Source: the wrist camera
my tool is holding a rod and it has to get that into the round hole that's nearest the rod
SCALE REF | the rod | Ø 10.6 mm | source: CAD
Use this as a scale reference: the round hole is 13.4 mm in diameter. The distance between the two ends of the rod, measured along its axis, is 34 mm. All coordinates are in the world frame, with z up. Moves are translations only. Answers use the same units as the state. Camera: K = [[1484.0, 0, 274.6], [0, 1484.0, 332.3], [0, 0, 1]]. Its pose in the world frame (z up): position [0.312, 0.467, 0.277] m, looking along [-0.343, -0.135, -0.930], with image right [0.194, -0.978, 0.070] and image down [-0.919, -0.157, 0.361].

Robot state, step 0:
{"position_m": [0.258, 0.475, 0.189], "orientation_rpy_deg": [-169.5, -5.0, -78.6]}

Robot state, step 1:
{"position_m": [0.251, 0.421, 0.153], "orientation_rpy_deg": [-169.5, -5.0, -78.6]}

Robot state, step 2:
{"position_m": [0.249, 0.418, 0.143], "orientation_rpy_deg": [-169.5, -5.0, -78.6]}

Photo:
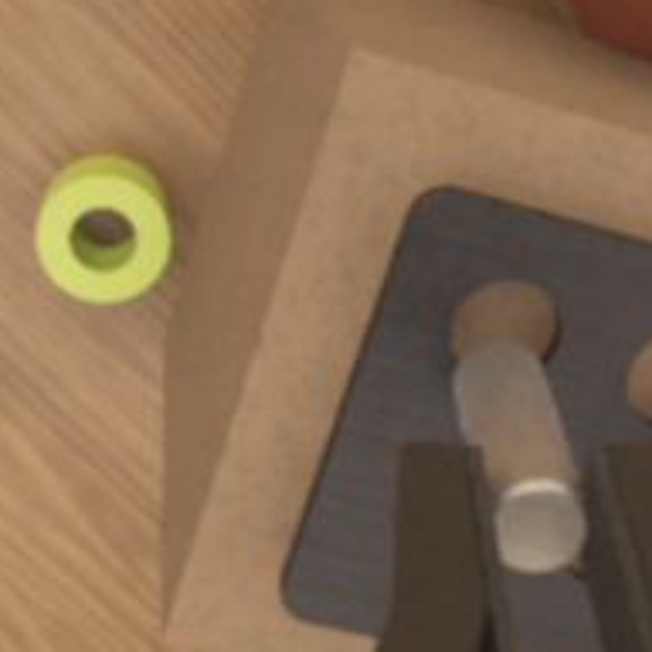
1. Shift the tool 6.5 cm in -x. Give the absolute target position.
[0.184, 0.418, 0.143]
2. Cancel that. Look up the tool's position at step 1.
[0.251, 0.421, 0.153]
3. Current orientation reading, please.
[-169.5, -5.0, -78.6]
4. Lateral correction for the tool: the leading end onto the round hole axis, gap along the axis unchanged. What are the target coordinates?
[0.254, 0.417, 0.143]
